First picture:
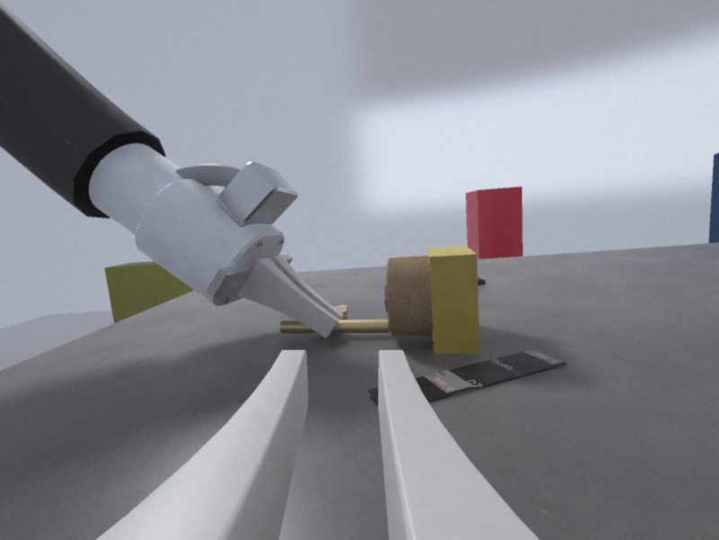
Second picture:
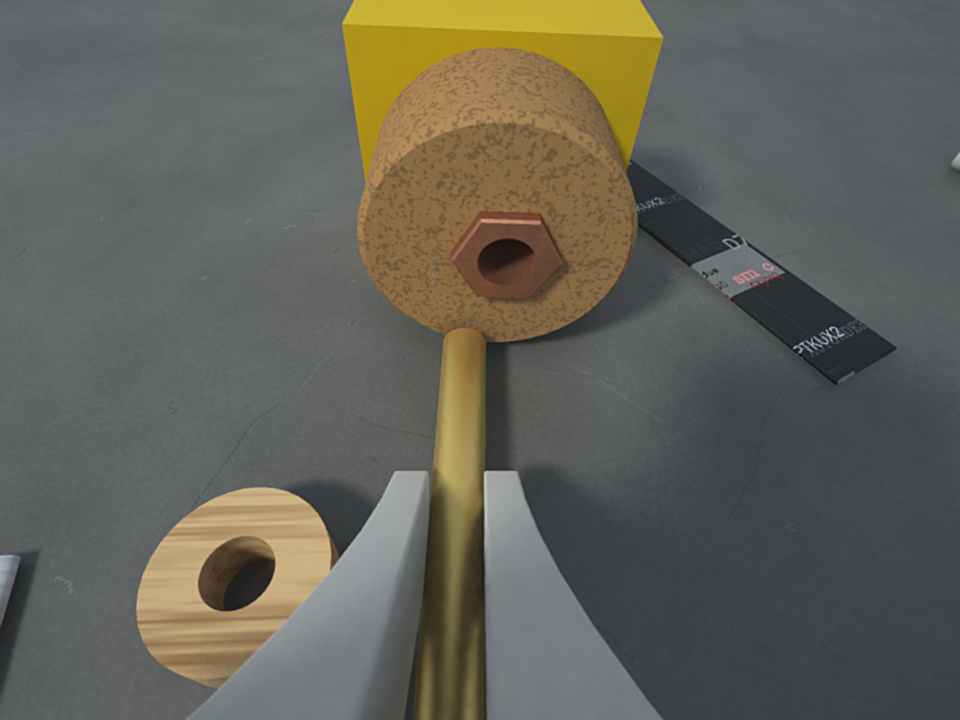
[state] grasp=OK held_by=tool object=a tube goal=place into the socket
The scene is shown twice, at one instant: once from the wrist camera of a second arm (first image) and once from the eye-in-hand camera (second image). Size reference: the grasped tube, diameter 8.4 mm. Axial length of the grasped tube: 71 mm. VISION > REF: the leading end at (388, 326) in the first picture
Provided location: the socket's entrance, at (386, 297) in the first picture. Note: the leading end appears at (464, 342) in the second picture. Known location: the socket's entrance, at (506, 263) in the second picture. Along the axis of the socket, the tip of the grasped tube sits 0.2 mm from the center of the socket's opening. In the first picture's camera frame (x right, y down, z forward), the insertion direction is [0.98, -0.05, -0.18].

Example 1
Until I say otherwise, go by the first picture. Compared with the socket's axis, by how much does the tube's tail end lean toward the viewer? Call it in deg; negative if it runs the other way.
0
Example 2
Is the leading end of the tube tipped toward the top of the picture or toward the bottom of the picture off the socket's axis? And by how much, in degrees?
down, 1°
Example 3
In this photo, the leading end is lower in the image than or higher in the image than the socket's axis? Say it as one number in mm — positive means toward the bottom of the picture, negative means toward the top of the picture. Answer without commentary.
+17.6
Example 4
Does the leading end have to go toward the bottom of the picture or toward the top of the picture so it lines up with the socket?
up
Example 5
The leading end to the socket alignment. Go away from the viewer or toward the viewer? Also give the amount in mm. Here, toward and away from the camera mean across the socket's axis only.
toward, 11.7 mm
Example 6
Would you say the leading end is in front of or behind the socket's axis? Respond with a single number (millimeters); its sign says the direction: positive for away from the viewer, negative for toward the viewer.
+11.7
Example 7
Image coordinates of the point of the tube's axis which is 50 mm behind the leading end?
(312, 326)
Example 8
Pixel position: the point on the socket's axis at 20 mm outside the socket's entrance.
(353, 298)
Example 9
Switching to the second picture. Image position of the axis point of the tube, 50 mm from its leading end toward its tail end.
(452, 621)
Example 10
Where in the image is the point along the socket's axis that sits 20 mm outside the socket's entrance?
(511, 354)
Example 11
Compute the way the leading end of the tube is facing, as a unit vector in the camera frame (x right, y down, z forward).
[0.01, -0.76, 0.65]
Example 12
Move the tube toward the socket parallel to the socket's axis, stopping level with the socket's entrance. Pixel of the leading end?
(464, 342)
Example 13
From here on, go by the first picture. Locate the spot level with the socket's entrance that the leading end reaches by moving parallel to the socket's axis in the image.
(389, 326)
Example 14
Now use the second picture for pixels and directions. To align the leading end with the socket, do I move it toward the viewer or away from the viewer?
toward
